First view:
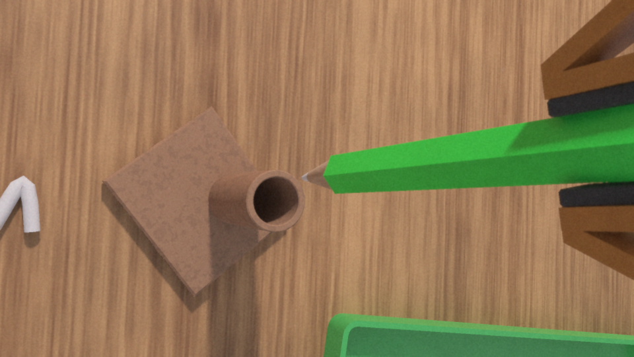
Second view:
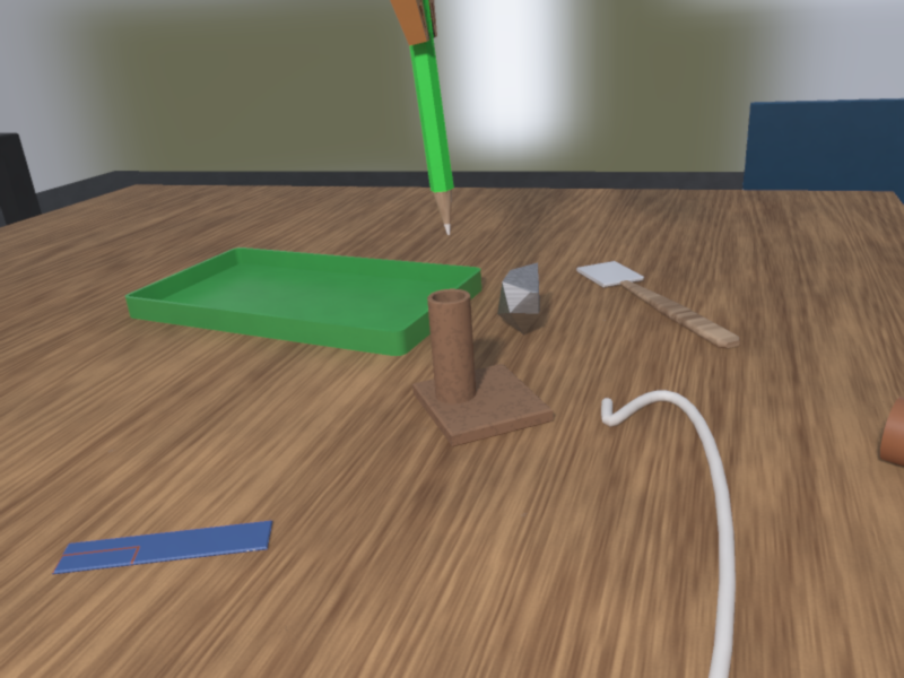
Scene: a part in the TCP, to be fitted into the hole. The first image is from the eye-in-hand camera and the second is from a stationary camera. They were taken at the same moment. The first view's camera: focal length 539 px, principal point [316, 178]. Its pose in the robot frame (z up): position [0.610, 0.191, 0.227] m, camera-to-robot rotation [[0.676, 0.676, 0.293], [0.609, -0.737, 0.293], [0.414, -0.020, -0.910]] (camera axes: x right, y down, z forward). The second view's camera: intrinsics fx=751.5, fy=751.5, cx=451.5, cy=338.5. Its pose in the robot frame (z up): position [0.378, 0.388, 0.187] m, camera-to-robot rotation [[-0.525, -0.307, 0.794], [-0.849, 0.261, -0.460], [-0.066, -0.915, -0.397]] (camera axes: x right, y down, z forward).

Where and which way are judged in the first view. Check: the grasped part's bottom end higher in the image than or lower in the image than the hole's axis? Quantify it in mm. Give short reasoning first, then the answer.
Leading end at [303, 177], hole at [276, 201]
Gap along the axis ≈ 30.6 mm
Pushed straight in, it lands at [264, 180]
Its miss has a component of 21.1 px toward the top of the picture
Scale that way ≈ 3.23 px/mm
Offset = 21.1 / 3.23 = 6.5 mm
Final answer: 6.5 mm higher
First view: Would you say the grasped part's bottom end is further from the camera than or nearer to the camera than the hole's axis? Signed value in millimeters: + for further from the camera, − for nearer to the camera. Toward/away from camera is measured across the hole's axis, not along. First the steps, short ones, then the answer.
The first view: leading end at [303, 177], hole at [276, 201]
The second view: leading end at [448, 234], hole at [448, 295]
Let g be the gap along the axis, d the offset away from the first view's camera, and s the offset downward in the first view
s ≈ -6.5 mm
In the first view it looks 6.4 mm out along the axis: 0.35 g + 0.94 d + 0.05 s = 6.4
In the second view it looks 26.2 mm out along the axis: 0.94 g + 0.11 d + 0.33 s = 26.2
Solving: g = 30.7 mm, d = -4.3 mm
Final answer: -4.3
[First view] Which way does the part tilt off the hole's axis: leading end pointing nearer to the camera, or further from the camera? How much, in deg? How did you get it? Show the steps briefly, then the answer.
If it were straight, the part would be seen about 23° from end-on
It's seen about 27° from end-on
Its tail end leans 27 - 23 = 4° further from the camera, so its leading end points nearer to the camera
Final answer: 4 deg nearer
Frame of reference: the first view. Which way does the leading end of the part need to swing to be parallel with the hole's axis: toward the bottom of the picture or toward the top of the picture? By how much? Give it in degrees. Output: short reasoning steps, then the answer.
Leading end at [303, 177]
50 mm back along its center line: [431, 164]
If it were straight, that would be at [416, 171]
The difference has a component of 7.9 px toward the top of the picture
At about 5.77 px/mm, that's 7.9 / 5.77 = 1.4 mm
Its tail end leans asin(1.4 / 50) = 2° that way, so its leading end points toward the bottom of the picture
Final answer: 2 deg up
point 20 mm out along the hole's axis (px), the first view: [301, 202]
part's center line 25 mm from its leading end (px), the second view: [440, 176]
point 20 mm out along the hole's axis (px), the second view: [445, 253]
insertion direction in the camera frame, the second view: [0.07, 0.92, 0.40]
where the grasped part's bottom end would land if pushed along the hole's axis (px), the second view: [453, 301]
